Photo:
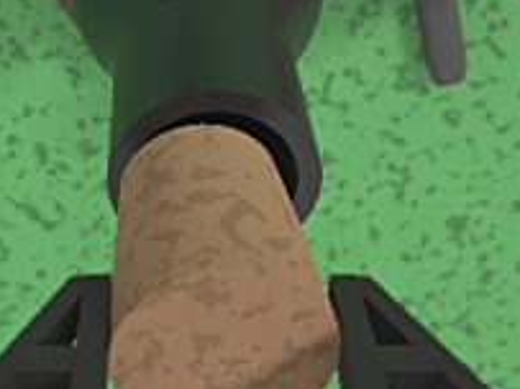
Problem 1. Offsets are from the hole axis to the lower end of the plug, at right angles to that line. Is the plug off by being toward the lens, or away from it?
Toward the lens, 5 mm.
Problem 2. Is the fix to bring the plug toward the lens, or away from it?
Away from the lens, 5 mm.
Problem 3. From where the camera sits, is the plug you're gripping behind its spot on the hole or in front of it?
In front
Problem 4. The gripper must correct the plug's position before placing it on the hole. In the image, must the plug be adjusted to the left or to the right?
To the right
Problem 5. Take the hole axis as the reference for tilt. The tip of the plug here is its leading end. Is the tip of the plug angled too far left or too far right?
Too far left
